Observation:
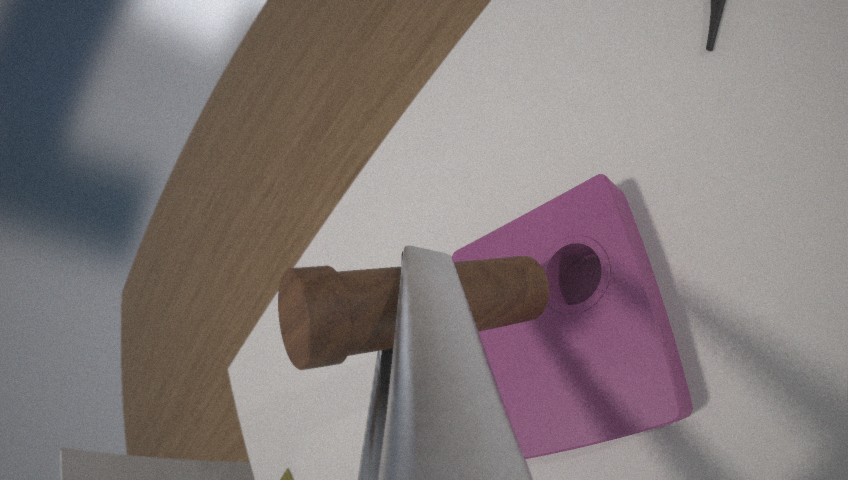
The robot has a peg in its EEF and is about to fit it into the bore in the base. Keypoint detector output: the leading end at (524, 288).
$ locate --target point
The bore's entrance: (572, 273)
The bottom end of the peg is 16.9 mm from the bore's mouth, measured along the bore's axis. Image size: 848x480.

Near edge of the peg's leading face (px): (548, 299)
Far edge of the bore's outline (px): (548, 264)
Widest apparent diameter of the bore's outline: 63 px
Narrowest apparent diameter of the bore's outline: 54 px
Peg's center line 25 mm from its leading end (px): (470, 296)
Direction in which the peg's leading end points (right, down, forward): [0.84, -0.04, 0.54]
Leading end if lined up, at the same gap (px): (551, 264)

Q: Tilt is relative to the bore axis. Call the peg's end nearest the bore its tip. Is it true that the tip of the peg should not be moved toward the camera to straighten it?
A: Yes

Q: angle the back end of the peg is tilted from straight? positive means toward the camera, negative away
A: -7°

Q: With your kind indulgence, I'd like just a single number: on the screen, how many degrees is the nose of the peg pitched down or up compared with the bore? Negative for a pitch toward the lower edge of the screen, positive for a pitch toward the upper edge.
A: +20°

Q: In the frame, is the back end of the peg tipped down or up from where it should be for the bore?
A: down

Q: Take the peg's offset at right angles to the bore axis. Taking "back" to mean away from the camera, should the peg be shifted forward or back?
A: forward

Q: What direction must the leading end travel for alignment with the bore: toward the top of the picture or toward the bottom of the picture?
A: Up
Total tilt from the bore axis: 21°
